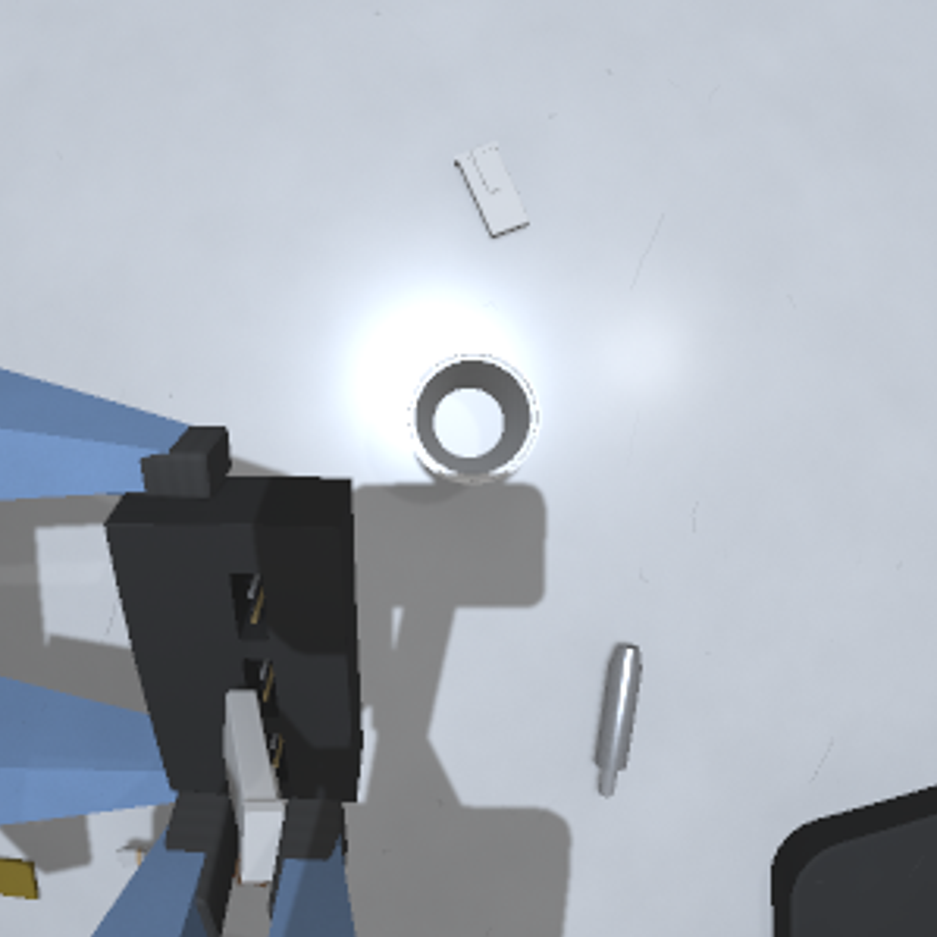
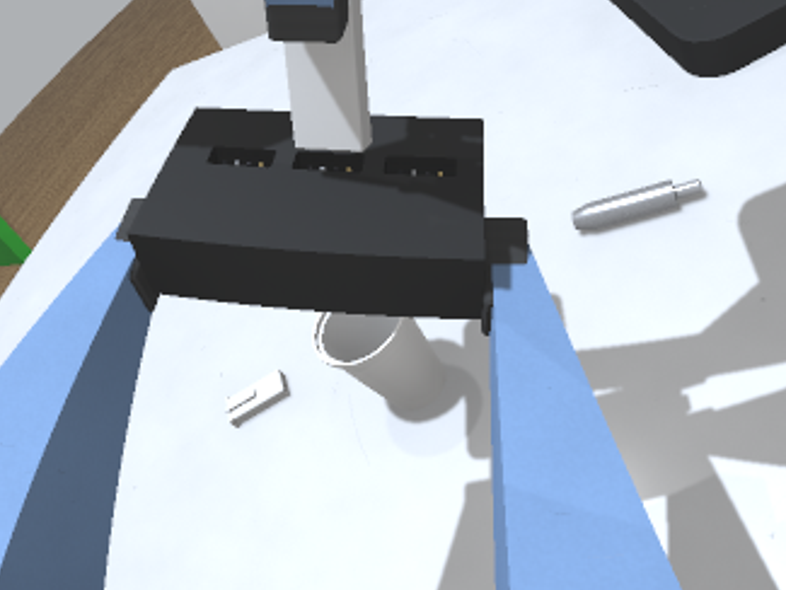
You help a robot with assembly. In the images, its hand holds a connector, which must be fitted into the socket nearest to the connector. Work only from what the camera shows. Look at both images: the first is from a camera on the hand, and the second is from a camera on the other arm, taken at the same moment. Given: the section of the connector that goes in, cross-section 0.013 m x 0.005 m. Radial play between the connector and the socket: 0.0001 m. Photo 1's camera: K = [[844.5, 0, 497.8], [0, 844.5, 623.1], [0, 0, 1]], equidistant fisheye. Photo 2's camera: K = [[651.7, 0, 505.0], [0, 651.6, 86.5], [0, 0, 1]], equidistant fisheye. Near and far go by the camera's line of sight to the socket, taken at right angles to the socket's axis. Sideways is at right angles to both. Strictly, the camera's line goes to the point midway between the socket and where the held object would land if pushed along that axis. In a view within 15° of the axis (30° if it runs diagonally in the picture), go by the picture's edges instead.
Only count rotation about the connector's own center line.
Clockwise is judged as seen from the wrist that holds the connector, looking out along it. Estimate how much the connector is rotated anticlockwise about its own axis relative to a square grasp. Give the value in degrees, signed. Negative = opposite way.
-10
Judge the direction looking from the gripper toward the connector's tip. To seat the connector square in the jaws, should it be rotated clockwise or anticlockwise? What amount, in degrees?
Anticlockwise, 10 deg
